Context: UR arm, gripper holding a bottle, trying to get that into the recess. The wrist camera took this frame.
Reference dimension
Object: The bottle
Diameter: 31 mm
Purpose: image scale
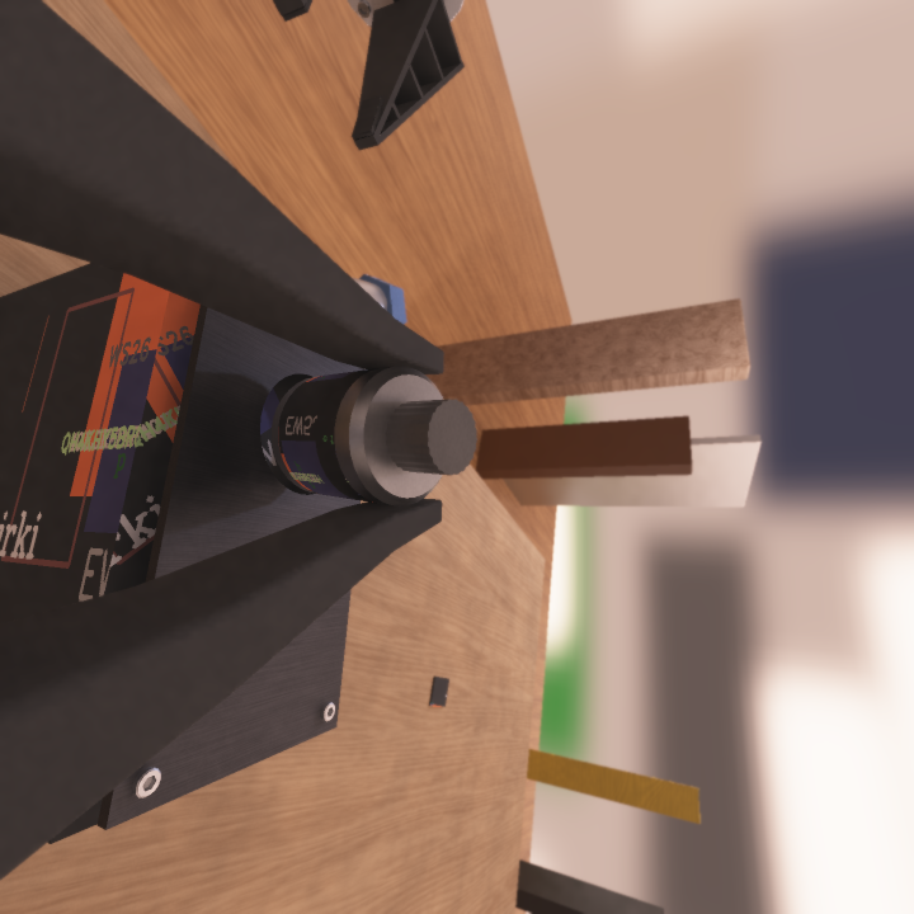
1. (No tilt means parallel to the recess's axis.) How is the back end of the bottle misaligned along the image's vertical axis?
Tilted down
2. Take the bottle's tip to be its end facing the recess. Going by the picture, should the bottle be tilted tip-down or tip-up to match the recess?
tip-down
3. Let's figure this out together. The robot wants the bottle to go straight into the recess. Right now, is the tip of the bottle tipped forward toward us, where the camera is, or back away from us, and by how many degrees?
Back away from us, 16 degrees.
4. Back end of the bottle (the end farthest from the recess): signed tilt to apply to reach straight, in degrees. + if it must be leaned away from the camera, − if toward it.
16°
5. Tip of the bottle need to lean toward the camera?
Yes
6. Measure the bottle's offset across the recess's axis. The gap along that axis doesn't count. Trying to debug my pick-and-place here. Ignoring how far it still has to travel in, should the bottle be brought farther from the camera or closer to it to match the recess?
Farther
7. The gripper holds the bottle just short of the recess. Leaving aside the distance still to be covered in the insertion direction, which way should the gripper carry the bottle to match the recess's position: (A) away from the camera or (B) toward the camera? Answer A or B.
A
